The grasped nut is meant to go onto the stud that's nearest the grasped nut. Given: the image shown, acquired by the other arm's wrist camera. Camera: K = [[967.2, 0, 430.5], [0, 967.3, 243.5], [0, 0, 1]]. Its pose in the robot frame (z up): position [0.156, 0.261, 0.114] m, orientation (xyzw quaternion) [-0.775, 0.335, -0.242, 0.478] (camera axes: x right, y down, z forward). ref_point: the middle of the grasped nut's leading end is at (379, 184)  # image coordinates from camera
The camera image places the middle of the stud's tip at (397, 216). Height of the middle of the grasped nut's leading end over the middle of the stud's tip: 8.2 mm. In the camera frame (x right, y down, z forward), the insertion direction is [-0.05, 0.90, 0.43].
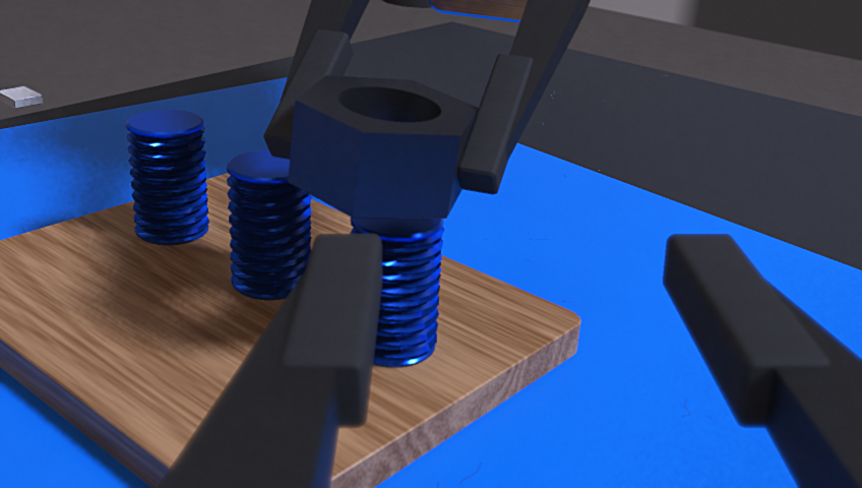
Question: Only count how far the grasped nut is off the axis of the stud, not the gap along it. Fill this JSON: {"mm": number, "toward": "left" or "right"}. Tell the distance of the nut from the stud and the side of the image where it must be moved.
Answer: {"mm": 4.1, "toward": "right"}
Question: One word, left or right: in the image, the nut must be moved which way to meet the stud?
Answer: right
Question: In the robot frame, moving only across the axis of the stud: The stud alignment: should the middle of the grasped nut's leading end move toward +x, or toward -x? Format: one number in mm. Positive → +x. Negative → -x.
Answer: 4.9
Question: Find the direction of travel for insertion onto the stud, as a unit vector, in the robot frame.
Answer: [0.00, 0.00, -1.00]
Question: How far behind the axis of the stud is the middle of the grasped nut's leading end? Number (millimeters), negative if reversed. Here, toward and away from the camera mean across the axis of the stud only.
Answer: -3.0
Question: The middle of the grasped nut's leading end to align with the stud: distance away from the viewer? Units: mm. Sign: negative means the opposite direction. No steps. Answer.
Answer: 3.0
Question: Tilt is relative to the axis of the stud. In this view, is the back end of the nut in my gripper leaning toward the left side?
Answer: No
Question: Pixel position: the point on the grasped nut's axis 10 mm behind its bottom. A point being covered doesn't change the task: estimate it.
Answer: (385, 137)
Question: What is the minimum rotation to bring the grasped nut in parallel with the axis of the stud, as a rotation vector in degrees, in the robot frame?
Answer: [-5, -3, 0]
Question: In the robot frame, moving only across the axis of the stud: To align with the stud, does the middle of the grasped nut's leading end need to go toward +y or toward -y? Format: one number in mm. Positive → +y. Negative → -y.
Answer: -1.0
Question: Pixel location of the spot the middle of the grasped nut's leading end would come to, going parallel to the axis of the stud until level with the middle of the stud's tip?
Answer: (377, 221)
